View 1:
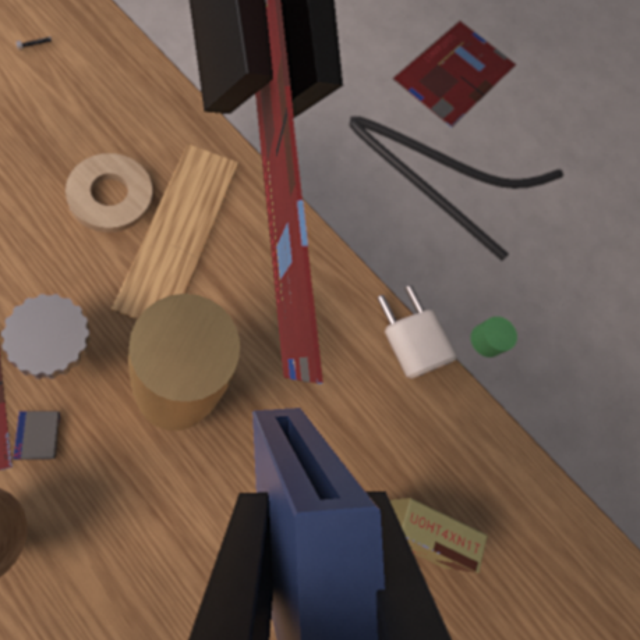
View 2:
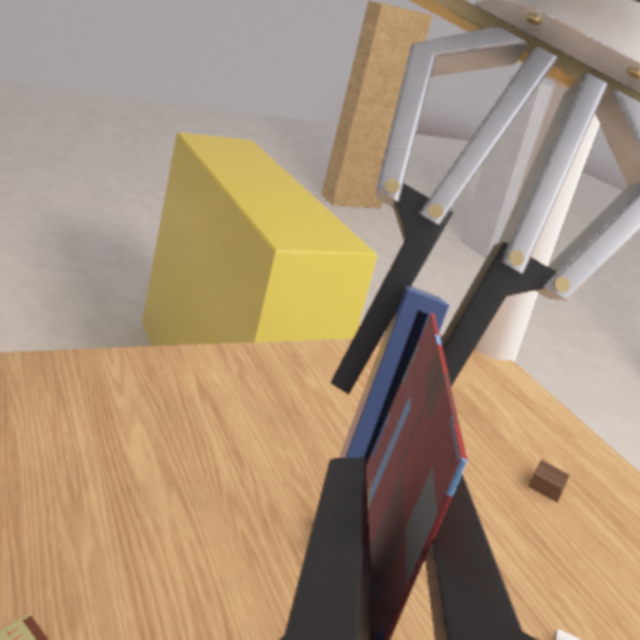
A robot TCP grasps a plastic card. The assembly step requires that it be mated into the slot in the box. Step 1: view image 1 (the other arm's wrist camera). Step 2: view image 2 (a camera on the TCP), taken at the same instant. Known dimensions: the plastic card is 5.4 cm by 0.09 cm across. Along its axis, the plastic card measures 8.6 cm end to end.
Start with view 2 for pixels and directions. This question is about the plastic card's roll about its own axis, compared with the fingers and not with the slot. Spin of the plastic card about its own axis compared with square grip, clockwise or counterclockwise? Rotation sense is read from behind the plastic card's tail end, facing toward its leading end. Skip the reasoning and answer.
clockwise
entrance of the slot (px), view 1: (300, 448)
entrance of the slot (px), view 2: (387, 408)
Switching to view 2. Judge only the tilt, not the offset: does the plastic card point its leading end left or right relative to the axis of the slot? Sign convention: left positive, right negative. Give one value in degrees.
-1
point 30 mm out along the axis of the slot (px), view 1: (292, 296)
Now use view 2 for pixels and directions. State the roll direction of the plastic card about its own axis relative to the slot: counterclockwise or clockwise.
clockwise
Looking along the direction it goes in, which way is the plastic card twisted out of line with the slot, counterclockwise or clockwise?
It's twisted 2° clockwise out of line.
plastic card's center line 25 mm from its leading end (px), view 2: (391, 449)
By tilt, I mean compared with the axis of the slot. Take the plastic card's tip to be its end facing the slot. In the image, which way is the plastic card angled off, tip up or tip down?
Tip up
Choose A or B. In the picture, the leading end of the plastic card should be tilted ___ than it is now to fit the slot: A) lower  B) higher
A
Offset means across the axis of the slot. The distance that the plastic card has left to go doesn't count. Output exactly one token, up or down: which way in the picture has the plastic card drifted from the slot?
up
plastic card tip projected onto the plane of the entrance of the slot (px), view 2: (391, 398)
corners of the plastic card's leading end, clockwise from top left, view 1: (284, 378), (288, 377), (322, 383), (316, 384)
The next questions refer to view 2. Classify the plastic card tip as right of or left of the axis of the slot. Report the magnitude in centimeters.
right, 0.11 cm
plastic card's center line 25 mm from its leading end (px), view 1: (285, 254)
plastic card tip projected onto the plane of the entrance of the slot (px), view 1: (302, 452)
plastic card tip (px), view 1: (299, 380)
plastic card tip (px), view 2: (392, 408)
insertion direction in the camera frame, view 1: [0.05, 1.00, -0.06]
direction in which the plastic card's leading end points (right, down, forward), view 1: [0.09, 0.98, -0.20]
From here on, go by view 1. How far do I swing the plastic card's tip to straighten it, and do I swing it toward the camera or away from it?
8°, away from the camera
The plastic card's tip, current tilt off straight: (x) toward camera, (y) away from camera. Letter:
x
